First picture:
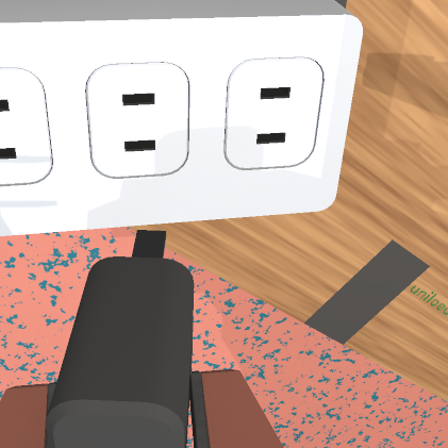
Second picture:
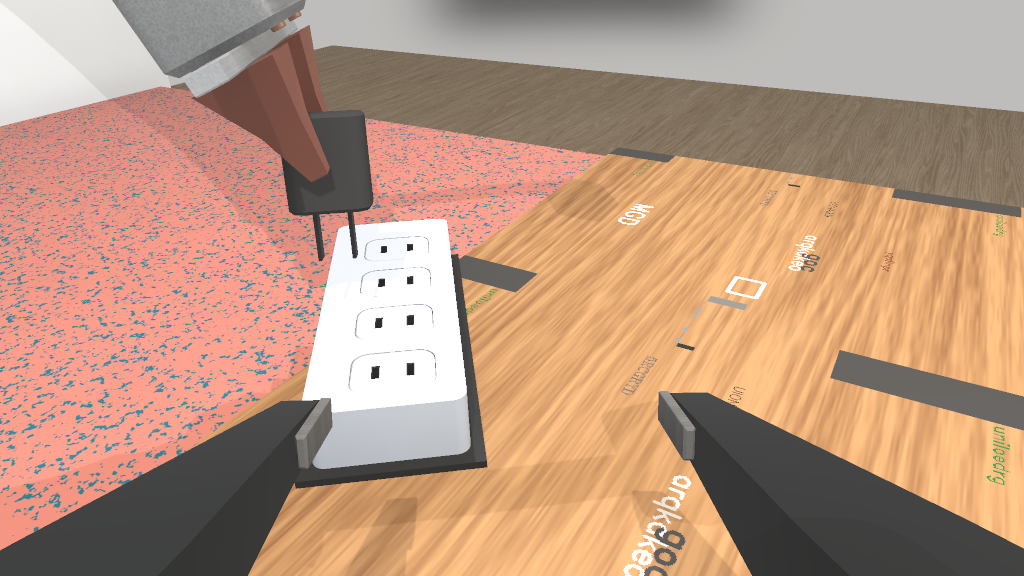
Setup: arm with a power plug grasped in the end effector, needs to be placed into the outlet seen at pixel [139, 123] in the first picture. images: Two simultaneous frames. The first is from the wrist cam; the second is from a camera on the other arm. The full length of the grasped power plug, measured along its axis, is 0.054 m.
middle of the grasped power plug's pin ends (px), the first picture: (152, 255)
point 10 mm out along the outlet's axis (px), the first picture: (143, 141)
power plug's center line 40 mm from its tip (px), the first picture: (129, 399)
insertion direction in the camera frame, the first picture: [-0.18, -0.53, 0.83]
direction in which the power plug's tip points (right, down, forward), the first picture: [0.03, -0.53, 0.85]
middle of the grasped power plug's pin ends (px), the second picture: (338, 258)
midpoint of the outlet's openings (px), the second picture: (394, 321)
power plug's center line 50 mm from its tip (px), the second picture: (322, 124)
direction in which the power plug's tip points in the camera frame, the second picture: [0.05, 0.95, 0.30]
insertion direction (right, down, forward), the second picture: [0.03, 0.87, 0.49]
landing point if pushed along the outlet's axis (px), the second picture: (349, 325)
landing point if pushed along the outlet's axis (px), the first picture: (140, 184)

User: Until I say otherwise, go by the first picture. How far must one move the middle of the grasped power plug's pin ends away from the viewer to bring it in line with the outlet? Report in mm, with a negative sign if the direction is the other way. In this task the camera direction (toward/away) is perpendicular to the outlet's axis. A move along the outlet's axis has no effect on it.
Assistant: -17.7

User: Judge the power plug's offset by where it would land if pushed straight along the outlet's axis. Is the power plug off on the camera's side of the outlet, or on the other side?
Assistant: the other side

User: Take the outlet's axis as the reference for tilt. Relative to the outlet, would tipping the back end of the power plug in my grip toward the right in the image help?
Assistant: Yes

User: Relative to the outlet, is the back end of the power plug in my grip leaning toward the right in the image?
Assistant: No

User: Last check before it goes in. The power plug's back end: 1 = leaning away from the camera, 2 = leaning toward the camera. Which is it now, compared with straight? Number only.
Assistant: 2

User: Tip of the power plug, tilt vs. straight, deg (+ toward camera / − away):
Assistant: -2°

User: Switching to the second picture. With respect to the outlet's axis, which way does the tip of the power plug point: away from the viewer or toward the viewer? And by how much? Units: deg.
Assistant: toward, 12°

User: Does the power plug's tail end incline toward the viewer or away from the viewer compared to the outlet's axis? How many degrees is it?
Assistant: away, 12°

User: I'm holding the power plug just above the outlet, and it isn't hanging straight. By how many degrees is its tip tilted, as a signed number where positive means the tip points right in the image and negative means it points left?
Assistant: -2°
